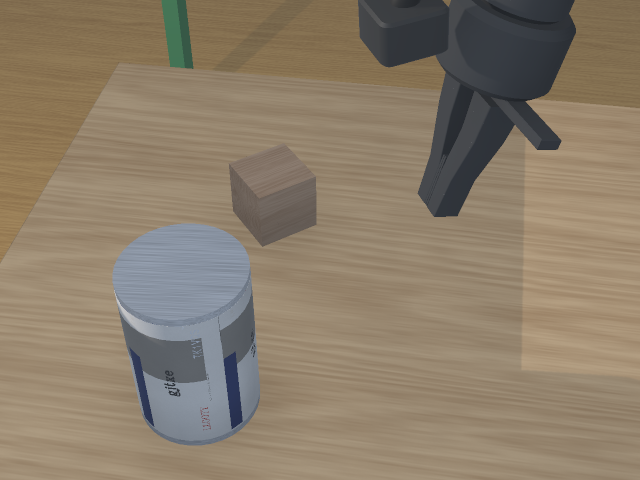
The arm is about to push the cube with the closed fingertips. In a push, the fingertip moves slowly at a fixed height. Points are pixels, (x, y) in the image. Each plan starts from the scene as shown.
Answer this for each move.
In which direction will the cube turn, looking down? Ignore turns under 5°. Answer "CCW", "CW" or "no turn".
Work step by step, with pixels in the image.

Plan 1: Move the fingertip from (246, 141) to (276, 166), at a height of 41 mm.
Center of mass: (273, 194)
Looking along the push, its line passes 8 mm left of the center of mass.
Pushing on the left turns it clockwise.
Answer: CW

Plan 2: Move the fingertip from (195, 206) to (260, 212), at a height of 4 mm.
Center of mass: (273, 194)
The line of the push goes through the center of mass.
The fingertip meets that side 39° from head-on, so it slides along it, and the force ends up left of the center of mass.
That turns it clockwise.
Answer: CW

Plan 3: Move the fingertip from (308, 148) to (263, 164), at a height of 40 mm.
Center of mass: (273, 194)
Looking along the push, its line passes 15 mm right of the center of mass.
Pushing on the right turns it counterclockwise.
Answer: CCW
